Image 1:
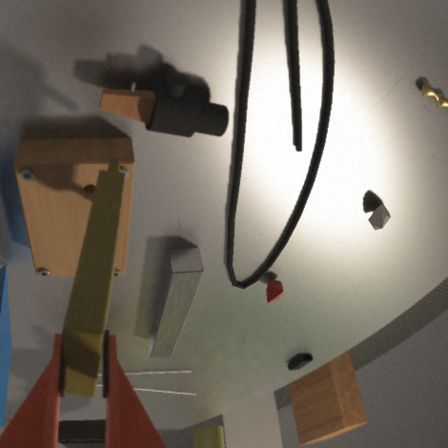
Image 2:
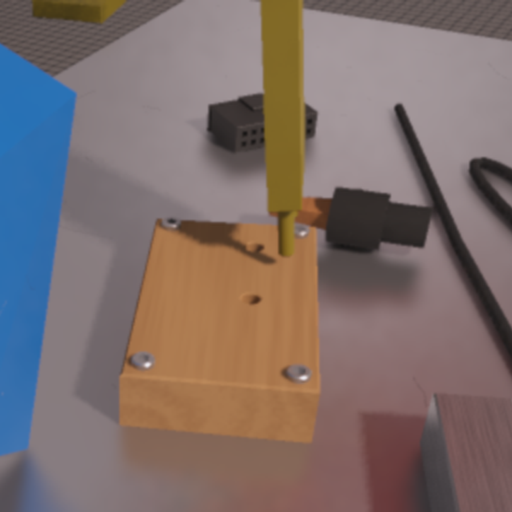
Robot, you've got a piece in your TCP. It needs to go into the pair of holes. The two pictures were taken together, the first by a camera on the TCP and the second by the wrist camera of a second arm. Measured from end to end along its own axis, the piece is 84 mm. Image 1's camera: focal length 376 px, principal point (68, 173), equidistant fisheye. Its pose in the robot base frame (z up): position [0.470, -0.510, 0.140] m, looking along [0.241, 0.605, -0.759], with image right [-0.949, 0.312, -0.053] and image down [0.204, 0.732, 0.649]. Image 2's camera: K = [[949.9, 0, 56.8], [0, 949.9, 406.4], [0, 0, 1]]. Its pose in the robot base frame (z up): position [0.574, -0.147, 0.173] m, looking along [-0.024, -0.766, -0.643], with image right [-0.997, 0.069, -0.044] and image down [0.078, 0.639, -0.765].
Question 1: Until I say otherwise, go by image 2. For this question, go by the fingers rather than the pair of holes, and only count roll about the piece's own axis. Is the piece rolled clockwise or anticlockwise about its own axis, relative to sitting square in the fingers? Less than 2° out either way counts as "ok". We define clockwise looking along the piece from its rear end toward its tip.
ok

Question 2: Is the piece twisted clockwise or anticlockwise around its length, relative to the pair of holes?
Clockwise

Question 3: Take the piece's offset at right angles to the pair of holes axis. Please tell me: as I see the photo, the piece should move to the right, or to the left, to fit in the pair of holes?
To the left

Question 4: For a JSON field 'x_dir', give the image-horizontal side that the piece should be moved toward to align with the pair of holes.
left

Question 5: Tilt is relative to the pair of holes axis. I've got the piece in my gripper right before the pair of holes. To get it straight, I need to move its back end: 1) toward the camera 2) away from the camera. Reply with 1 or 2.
1

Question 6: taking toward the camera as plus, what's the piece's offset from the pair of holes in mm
-17.4 mm

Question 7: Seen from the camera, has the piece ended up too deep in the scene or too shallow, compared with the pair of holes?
Too deep

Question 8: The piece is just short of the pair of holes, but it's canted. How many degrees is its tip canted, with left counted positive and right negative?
-8°
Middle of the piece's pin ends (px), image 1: (113, 190)
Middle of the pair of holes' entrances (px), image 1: (90, 212)
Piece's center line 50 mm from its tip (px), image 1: (98, 278)
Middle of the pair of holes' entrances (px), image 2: (252, 271)
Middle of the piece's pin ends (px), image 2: (288, 235)
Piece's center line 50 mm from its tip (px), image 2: (284, 69)
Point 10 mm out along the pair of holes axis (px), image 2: (255, 242)
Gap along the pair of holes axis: 0.33 cm
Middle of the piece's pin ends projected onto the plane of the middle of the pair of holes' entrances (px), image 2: (287, 244)
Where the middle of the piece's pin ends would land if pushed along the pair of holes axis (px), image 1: (112, 185)
